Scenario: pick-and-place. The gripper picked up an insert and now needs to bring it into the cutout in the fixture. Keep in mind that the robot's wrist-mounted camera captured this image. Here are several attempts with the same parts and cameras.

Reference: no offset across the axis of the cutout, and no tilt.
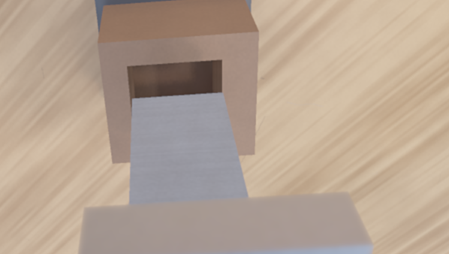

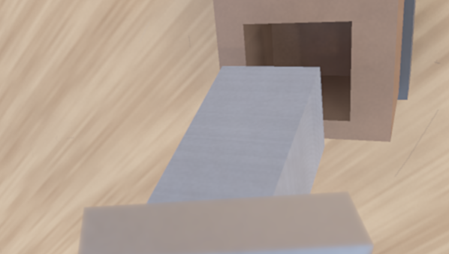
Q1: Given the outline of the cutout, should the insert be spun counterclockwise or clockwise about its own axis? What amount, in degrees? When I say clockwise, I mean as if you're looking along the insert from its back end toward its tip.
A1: 0°
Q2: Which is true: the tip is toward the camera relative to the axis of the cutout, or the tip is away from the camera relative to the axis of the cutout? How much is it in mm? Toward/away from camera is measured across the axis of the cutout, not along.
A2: 5.1 mm away
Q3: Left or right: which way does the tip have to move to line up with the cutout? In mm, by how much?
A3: 1.3 mm right
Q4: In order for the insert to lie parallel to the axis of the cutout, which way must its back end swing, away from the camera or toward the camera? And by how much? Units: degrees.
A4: 11° toward
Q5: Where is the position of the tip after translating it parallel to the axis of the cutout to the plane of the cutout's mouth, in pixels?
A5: [284, 86]
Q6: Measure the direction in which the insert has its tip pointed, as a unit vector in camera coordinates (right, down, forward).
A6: [0.39, -0.67, 0.64]

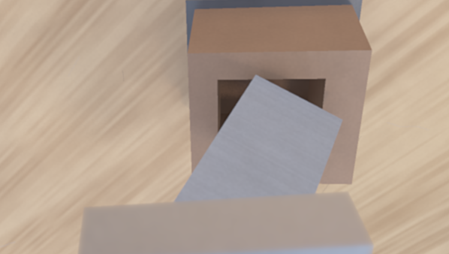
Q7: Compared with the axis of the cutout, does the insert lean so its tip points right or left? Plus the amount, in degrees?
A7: 18° right
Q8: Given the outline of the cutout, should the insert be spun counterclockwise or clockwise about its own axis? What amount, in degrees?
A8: 23° counterclockwise
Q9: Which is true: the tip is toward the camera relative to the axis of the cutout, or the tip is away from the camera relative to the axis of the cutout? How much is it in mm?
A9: 0.7 mm toward
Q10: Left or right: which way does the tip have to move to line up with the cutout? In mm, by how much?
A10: 2.4 mm left
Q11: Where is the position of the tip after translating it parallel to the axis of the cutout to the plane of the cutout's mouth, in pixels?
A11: [277, 121]
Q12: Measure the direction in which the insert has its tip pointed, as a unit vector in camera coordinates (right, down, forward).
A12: [0.42, -0.56, 0.71]

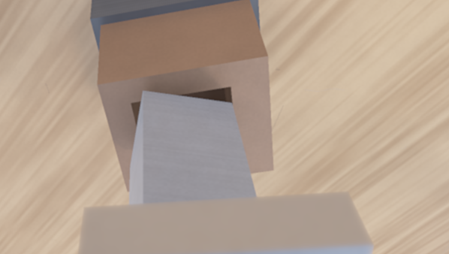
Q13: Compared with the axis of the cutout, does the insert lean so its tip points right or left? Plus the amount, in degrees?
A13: 0°
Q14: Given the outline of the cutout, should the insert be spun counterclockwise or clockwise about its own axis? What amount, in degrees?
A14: 19° counterclockwise
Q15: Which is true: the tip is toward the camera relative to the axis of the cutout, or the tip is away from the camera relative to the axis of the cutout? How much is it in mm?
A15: 3.7 mm toward
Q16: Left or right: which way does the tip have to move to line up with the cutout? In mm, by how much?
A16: 2.2 mm right
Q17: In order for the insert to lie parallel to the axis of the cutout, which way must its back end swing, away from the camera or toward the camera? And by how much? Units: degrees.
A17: 8° away
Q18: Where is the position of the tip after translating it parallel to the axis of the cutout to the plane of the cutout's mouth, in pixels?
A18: [178, 124]
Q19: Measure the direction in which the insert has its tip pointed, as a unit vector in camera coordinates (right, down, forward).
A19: [0.00, -0.56, 0.83]

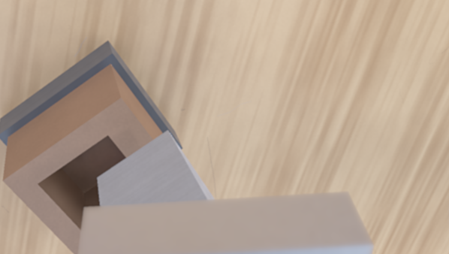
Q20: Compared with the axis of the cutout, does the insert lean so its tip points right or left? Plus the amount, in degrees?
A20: 0°
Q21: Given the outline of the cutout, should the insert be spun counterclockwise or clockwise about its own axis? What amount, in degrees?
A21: 2° counterclockwise
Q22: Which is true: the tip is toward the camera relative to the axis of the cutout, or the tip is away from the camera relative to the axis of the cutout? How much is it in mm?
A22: 8.0 mm toward
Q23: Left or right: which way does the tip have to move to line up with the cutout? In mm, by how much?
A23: 17.4 mm left
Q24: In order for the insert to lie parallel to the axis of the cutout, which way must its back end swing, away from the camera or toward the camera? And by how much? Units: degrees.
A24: 10° away
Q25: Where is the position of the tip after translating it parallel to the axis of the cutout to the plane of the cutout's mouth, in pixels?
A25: [145, 156]
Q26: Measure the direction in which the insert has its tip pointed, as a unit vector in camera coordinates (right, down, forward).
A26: [-0.10, -0.32, 0.94]

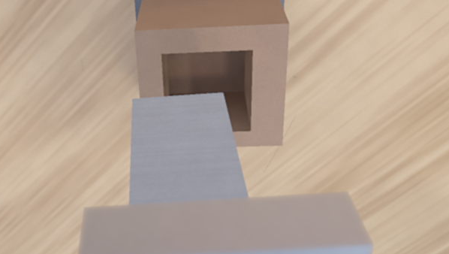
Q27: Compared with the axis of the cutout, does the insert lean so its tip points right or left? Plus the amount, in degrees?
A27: 4° left
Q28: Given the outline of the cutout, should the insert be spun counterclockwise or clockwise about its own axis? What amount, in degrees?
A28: 0°
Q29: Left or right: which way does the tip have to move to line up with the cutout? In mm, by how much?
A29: 8.3 mm right
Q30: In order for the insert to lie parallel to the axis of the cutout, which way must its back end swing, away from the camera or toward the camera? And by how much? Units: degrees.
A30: 2° toward
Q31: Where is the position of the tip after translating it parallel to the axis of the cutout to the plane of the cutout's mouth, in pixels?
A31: [181, 93]
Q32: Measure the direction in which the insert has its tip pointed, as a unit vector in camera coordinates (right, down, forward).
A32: [0.00, -0.56, 0.83]

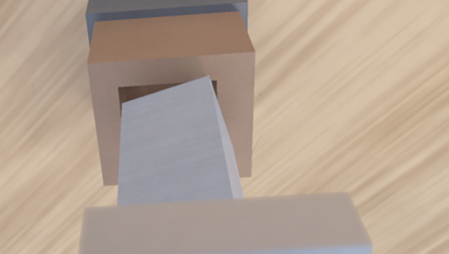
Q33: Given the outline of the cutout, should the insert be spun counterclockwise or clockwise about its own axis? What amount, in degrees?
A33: 16° clockwise
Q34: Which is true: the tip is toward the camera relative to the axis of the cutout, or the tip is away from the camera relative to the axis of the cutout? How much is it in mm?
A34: 4.5 mm toward
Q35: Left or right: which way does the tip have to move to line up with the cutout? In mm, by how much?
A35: 2.7 mm left
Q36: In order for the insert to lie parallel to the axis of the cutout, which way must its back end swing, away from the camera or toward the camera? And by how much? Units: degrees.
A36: 2° toward
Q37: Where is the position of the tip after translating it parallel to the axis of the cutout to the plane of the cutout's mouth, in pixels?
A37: [177, 112]
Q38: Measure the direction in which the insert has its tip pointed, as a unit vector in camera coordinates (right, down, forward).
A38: [0.00, -0.59, 0.81]

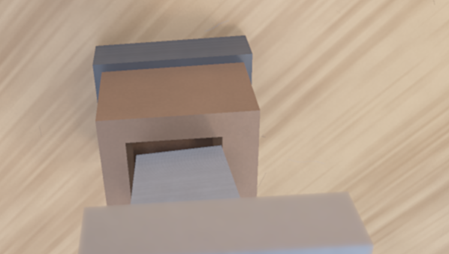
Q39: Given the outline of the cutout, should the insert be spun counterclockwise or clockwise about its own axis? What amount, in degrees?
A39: 3° clockwise
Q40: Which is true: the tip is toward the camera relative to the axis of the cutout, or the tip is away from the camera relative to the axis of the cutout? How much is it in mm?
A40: 0.9 mm away
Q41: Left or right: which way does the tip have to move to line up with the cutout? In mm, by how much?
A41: 1.9 mm left
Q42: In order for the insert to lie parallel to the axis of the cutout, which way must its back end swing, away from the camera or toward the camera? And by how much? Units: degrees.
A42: 16° away
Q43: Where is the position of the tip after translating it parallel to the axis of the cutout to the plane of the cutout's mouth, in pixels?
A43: [182, 181]
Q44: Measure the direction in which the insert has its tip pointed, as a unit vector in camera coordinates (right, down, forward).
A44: [0.03, -0.32, 0.95]
